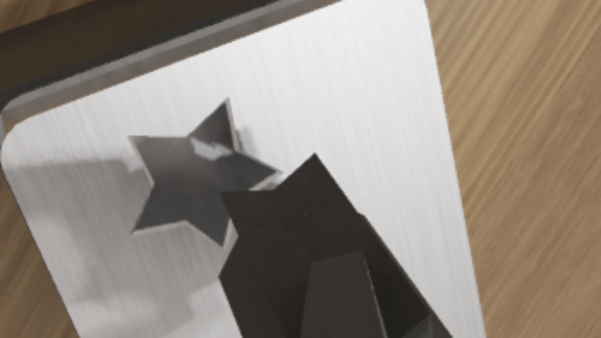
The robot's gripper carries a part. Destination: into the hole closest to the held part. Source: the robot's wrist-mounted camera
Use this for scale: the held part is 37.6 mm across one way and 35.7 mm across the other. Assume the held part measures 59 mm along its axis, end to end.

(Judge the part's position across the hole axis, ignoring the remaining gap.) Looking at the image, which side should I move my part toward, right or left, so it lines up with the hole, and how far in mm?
Left, 14.7 mm

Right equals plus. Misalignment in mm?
14.7 mm

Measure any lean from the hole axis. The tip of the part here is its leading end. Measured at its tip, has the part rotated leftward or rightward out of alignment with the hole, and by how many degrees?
Rightward, 3°

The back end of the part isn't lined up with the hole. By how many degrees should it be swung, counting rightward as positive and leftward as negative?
+3°

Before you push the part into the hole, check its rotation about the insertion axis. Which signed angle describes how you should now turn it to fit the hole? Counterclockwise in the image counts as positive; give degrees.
-3°

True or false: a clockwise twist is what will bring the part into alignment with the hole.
True

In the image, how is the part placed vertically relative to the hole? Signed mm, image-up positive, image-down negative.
-5.8 mm

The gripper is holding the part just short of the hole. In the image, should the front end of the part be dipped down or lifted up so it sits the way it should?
down
